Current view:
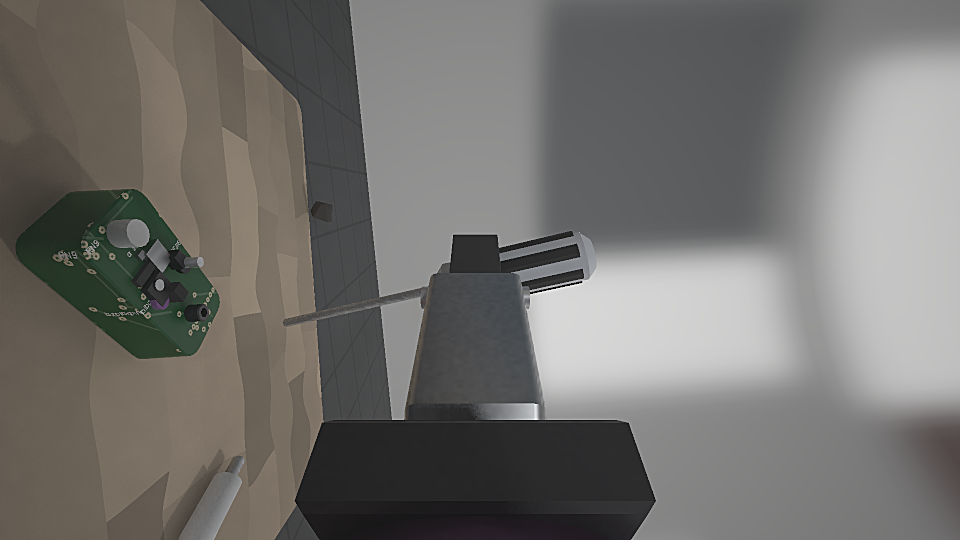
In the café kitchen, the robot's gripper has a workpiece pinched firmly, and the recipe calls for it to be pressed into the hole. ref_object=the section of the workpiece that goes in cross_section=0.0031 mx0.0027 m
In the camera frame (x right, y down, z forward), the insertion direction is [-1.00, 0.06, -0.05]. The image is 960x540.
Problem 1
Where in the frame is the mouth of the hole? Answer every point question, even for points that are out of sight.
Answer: (204, 312)
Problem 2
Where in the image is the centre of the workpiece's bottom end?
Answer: (285, 323)
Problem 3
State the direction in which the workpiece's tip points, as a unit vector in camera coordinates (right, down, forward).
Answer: [-0.97, 0.22, 0.14]
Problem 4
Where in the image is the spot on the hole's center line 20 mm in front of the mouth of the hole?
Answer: (262, 309)
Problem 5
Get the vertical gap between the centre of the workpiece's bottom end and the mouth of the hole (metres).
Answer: 0.0252 m
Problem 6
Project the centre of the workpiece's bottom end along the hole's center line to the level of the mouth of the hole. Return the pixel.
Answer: (214, 327)
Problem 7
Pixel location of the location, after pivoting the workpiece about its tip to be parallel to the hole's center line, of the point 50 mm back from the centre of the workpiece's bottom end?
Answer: (421, 314)
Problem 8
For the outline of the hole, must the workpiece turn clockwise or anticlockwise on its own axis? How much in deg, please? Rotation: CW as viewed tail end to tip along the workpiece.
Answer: Unclear from this view: somewhere between 23° clockwise and 17° anticlockwise. A closer look or another angle would help.
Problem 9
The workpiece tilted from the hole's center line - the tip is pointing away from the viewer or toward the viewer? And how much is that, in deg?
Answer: away, 12°
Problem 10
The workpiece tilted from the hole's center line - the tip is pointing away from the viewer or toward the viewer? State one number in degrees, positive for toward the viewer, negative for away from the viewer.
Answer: -12
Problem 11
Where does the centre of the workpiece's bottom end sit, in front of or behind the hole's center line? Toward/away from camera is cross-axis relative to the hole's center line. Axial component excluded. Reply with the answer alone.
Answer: behind
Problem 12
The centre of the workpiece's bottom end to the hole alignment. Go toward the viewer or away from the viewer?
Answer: toward
